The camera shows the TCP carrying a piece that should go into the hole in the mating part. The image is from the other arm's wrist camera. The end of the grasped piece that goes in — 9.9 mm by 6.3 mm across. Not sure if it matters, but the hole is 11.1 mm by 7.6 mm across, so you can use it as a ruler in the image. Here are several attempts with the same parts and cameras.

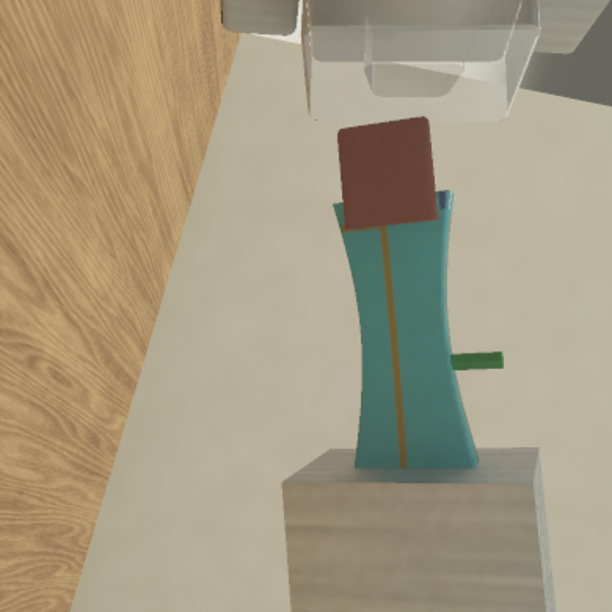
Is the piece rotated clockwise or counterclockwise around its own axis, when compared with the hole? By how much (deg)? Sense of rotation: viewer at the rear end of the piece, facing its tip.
Counterclockwise, 15°

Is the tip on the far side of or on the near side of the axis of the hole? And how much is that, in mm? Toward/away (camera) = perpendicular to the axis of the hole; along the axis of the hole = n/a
Near side, 4.0 mm

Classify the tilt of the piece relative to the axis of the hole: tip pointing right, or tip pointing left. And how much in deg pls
Left, 5°

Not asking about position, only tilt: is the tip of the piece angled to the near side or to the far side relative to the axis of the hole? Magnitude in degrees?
Near side, 15°
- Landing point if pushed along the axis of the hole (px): (387, 63)

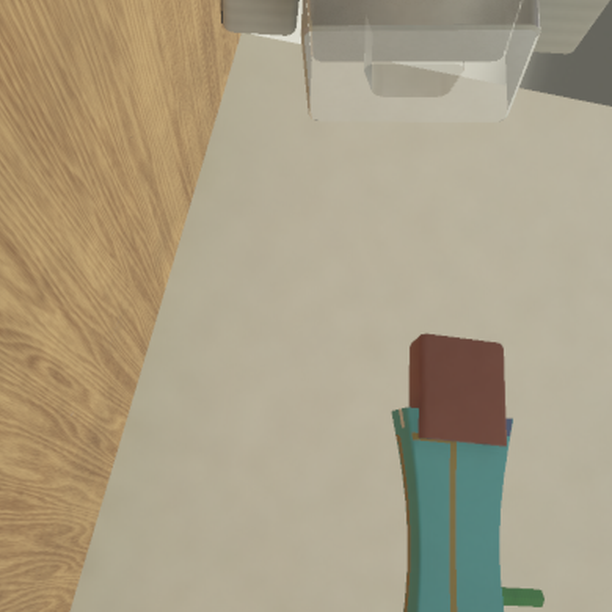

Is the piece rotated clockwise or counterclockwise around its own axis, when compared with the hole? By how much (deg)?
Clockwise, 21°

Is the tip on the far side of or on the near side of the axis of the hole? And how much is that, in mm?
Far side, 6.9 mm

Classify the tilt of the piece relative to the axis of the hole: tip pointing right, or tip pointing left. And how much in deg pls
0°

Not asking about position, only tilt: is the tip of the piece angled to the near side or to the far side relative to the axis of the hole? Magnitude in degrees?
0°
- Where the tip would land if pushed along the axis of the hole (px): (447, 107)

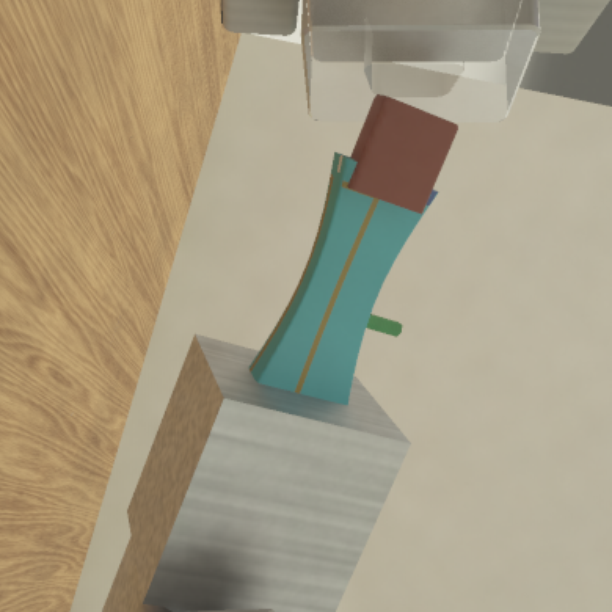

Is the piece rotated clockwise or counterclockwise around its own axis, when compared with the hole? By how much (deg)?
Clockwise, 28°

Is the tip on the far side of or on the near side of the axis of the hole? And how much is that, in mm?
Near side, 0.5 mm

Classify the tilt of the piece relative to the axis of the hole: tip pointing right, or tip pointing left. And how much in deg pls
Right, 23°

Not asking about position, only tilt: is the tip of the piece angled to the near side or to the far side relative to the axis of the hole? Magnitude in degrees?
Near side, 26°
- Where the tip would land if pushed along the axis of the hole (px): (413, 78)
